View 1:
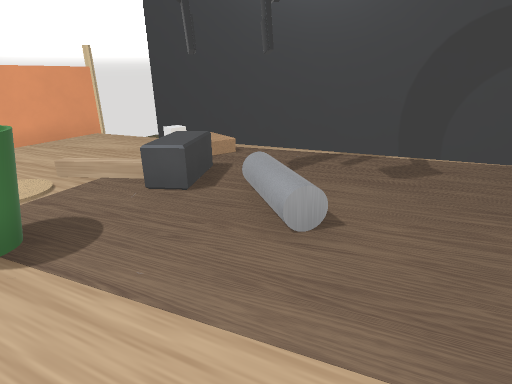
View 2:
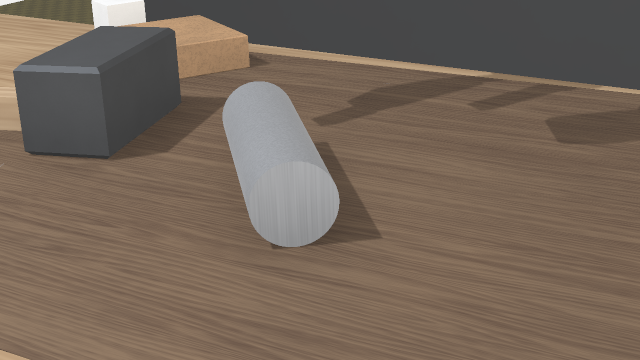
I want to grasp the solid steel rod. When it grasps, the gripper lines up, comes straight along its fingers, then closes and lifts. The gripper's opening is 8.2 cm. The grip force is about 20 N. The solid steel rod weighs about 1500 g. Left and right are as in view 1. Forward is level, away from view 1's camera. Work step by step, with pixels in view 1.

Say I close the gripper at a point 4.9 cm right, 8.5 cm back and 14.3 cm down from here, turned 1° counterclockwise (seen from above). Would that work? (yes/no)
Open fingertips: (242, 199) and (314, 189)
Their height above the table: 1.1 cm
Way in: clear.
The fingers overlap it by 3.4 cm from their tips.
Width at the pads: 4.2 cm
Once gripped, the pads press on it head-on.
Weight: about 1500 g
Center of mass: (277, 184)
The pads can hold that.
Answer: yes
